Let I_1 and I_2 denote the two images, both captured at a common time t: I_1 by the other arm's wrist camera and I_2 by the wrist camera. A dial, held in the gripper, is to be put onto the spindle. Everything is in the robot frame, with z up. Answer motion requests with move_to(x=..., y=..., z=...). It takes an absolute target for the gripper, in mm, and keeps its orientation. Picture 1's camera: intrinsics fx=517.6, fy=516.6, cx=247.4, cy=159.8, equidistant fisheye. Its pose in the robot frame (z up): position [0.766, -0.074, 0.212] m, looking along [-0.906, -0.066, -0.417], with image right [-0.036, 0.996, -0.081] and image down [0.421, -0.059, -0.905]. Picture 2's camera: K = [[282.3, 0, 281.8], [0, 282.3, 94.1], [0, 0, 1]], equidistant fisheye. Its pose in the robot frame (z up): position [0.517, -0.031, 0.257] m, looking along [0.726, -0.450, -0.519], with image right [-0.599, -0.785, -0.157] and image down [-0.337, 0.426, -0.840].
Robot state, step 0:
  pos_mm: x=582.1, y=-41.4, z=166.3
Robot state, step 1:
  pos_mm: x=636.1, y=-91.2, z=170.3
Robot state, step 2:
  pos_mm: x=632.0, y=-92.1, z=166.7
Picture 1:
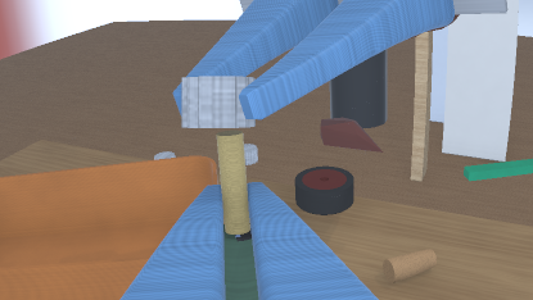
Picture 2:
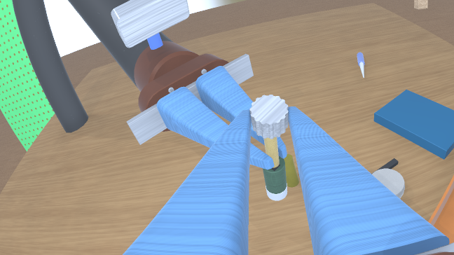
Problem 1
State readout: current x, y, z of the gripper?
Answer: x=632.0, y=-92.1, z=166.7
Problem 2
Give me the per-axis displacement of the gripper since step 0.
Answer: x=49.9, y=-50.7, z=0.4
